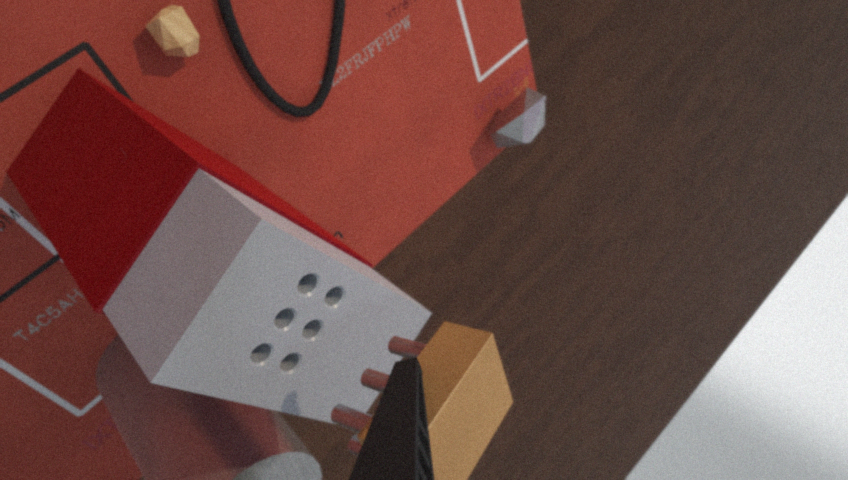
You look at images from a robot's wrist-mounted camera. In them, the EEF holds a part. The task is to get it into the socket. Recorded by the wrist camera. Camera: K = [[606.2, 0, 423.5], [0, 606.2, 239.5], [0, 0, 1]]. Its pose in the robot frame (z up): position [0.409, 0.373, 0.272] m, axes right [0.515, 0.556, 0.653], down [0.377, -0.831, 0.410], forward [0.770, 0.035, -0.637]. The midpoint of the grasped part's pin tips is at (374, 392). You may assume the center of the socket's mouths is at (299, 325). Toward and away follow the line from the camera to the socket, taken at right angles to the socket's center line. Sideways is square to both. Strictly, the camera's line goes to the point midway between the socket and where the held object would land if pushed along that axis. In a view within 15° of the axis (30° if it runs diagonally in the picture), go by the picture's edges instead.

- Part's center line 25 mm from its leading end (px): (454, 421)
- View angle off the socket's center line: 46°
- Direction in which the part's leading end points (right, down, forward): [-0.80, -0.12, 0.59]
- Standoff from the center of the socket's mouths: 35.5 mm
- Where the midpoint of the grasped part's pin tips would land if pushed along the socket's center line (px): (302, 324)
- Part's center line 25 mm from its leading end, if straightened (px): (438, 453)
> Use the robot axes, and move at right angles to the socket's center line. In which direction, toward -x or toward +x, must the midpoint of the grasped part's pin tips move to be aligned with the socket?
-x
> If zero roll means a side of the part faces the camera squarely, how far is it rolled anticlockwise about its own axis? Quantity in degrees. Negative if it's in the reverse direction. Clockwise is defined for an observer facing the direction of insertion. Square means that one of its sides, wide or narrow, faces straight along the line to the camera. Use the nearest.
-30
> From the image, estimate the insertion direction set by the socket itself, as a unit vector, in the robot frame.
[0.00, 0.00, -1.00]
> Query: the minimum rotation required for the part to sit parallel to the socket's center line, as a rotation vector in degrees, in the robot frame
[19, 0, 0]
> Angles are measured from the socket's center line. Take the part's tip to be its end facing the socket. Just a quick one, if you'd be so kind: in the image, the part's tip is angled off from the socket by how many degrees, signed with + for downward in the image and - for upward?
+18°
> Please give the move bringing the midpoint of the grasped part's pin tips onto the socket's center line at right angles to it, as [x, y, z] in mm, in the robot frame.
[-1.0, -0.5, 0.0]
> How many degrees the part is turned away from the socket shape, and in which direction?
31° clockwise
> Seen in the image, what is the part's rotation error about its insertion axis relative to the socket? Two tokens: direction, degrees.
clockwise 31
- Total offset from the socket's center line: 1.1 mm
